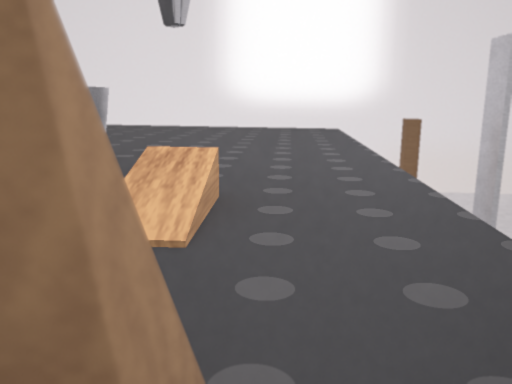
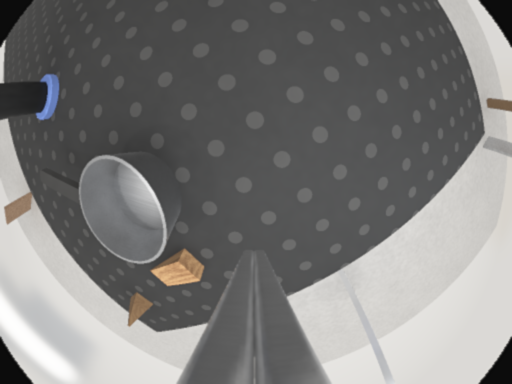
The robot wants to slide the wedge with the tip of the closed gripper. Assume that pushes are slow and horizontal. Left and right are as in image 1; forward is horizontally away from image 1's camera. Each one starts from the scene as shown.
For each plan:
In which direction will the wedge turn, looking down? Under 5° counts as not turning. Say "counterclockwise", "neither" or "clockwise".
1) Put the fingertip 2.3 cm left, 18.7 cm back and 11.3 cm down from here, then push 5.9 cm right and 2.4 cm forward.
clockwise
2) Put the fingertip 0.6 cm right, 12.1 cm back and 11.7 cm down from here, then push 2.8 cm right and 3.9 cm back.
clockwise
